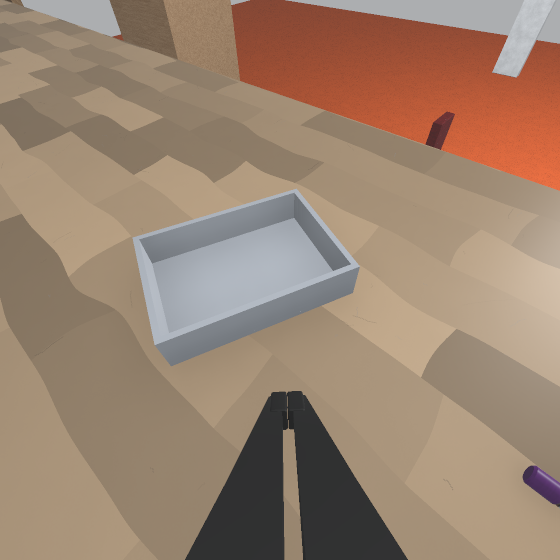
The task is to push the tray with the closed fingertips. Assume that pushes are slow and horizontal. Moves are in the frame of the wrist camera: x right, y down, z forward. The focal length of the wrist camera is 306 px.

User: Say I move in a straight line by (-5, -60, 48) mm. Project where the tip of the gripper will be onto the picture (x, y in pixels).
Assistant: (277, 277)

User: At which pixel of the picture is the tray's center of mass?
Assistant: (243, 269)

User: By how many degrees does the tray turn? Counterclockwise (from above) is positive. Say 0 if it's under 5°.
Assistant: 10
